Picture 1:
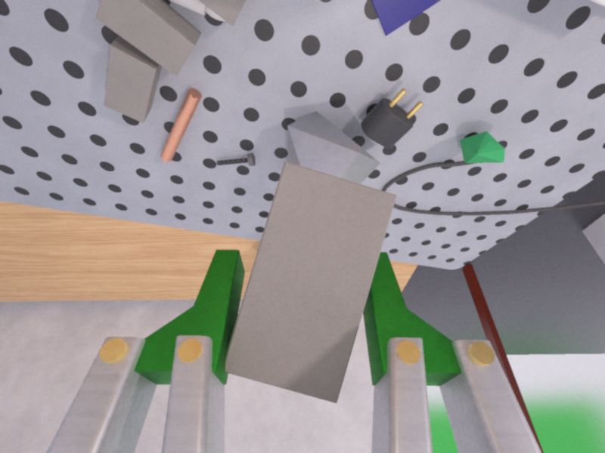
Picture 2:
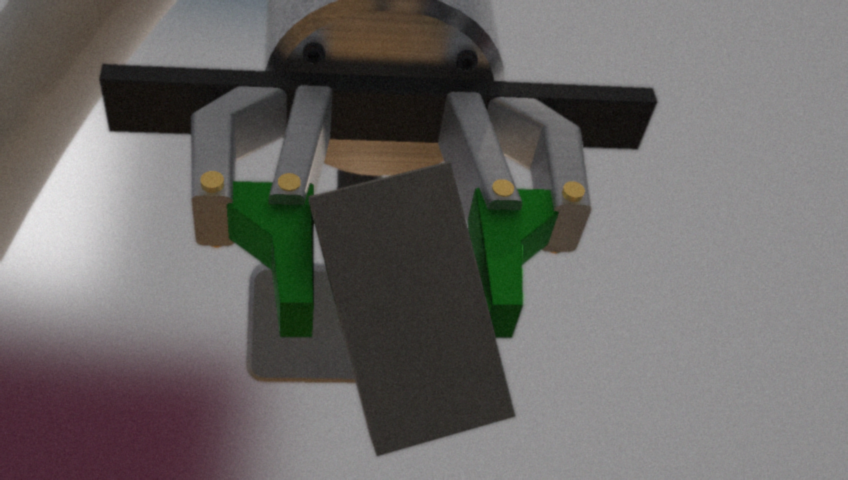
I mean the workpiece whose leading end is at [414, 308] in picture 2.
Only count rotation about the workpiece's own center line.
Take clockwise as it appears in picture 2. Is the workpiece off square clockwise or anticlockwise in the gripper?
anticlockwise
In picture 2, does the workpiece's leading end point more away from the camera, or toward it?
toward
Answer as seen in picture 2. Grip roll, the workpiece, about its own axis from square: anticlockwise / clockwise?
anticlockwise
